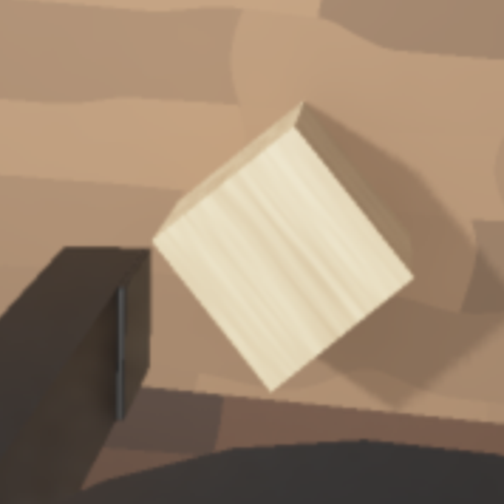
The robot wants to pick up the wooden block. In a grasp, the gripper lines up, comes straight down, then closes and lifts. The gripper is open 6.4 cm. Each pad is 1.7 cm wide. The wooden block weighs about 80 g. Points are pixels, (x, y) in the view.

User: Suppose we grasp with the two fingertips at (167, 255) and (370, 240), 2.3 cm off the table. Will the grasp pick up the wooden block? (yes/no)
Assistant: no
